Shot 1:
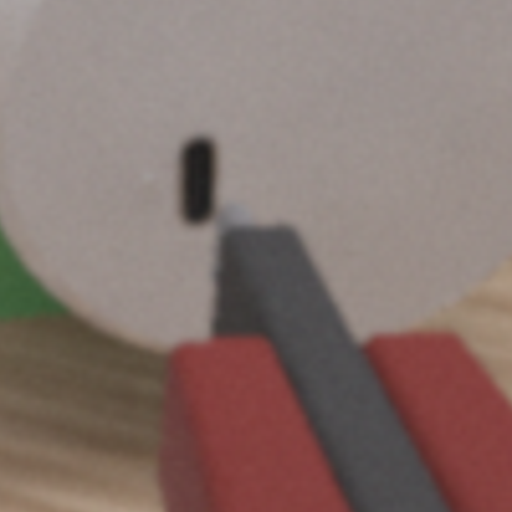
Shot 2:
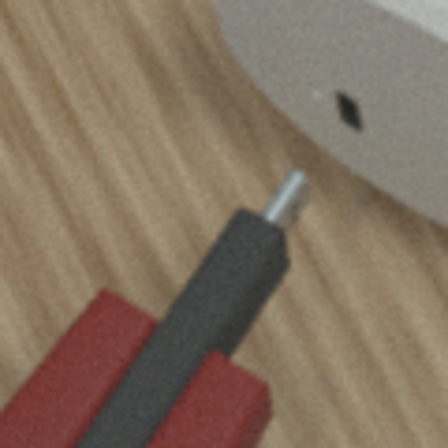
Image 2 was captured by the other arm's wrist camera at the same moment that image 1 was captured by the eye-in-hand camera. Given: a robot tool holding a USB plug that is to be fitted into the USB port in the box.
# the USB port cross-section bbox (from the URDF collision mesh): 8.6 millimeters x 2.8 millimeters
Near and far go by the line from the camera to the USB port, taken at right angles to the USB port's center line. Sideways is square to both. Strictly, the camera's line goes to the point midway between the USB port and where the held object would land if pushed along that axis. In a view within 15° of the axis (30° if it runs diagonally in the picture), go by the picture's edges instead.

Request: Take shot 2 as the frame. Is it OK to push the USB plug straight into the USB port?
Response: No. Roll the USB plug 4° anticlockwise, as seen from its back end. Then guide it straight in.
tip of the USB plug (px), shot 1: (228, 243)
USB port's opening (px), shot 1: (198, 181)
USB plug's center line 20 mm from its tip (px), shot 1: (298, 390)
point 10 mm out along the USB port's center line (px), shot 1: (227, 242)
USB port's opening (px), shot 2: (349, 111)
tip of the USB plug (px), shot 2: (300, 183)
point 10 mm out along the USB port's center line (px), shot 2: (301, 182)
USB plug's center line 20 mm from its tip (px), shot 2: (200, 333)
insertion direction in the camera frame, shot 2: [0.49, -0.79, 0.37]
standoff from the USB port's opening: 10 mm
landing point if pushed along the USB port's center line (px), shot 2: (349, 111)
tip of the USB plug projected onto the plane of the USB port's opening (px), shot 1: (198, 181)
